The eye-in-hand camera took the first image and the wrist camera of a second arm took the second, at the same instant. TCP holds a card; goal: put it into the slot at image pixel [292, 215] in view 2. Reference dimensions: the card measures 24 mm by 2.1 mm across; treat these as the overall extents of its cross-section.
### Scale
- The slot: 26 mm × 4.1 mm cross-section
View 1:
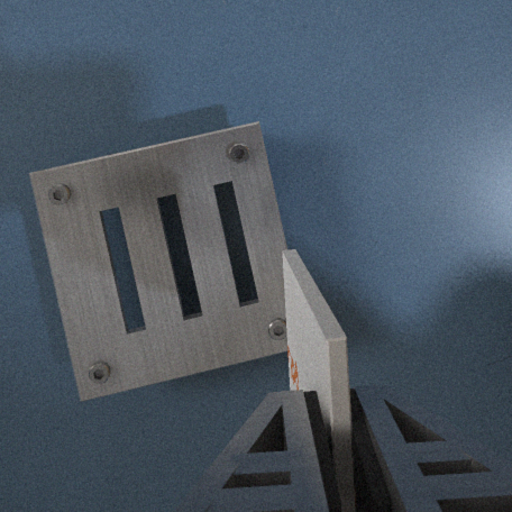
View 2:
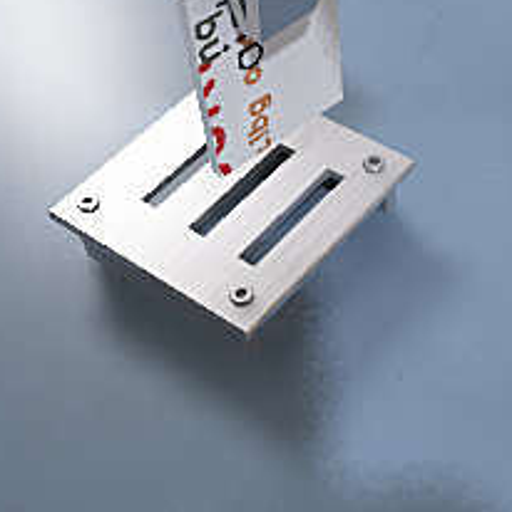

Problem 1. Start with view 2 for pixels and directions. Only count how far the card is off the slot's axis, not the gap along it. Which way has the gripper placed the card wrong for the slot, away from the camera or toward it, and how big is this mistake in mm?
Toward the camera, 10 mm.
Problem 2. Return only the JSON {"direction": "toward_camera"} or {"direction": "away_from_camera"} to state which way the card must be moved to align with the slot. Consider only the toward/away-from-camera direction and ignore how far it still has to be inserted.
{"direction": "away_from_camera"}
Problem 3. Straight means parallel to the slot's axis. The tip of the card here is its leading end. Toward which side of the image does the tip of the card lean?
Left
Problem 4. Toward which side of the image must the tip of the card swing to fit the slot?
Right
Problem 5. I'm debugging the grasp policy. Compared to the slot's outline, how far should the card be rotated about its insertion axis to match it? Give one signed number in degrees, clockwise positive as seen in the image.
-9°
